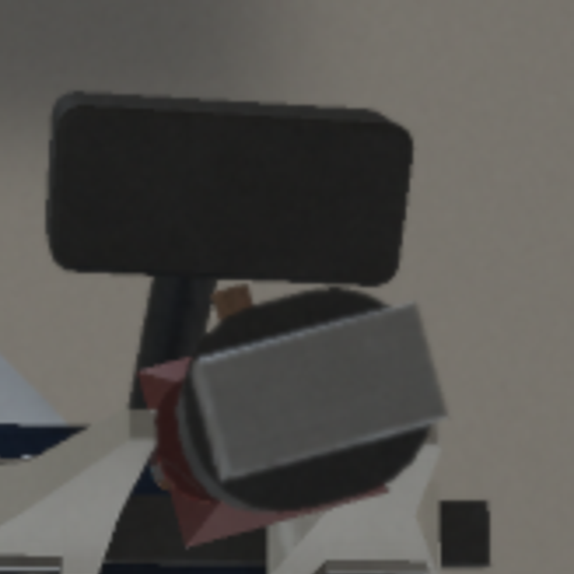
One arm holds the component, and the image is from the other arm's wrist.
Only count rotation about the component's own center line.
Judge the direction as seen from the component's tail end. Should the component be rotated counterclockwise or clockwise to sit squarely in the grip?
Counterclockwise

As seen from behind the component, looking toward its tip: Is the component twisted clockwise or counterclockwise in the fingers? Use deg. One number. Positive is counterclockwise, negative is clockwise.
-16.0

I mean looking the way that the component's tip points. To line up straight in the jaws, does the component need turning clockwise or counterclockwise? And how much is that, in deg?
Counterclockwise, 16.0°

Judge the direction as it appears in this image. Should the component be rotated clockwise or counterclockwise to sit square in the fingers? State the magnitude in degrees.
Clockwise, 16.0°
